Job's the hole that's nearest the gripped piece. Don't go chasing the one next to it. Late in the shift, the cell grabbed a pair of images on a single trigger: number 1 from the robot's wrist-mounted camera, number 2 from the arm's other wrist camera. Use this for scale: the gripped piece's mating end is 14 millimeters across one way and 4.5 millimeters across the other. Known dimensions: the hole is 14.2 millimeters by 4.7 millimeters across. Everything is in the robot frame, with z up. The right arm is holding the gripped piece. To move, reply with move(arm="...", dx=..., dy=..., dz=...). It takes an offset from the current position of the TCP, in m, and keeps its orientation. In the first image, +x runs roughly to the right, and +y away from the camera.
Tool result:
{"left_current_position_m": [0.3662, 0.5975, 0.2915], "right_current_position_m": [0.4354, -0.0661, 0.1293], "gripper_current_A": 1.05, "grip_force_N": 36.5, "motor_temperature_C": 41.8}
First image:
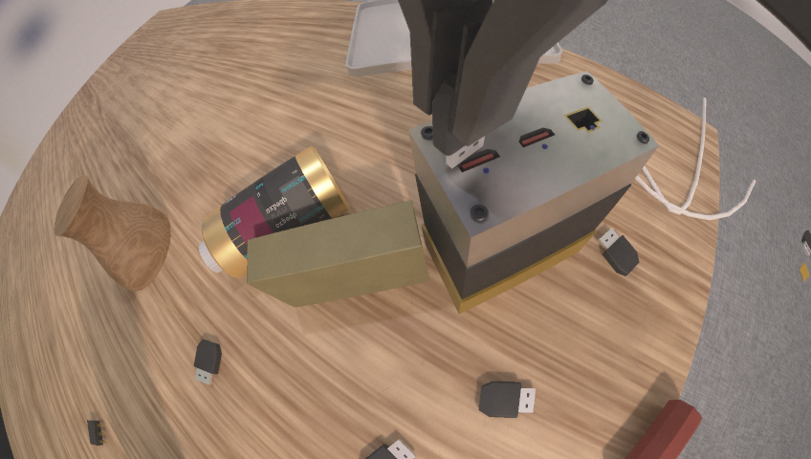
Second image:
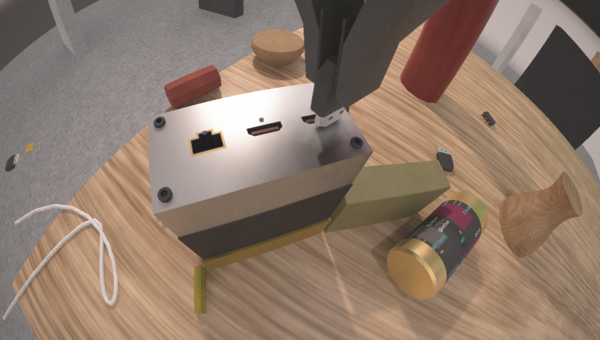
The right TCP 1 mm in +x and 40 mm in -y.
move(arm="right", dx=0.0010, dy=-0.0400, dz=0.0000)
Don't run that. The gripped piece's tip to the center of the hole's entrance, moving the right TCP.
move(arm="right", dx=0.0049, dy=-0.0007, dz=-0.0017)
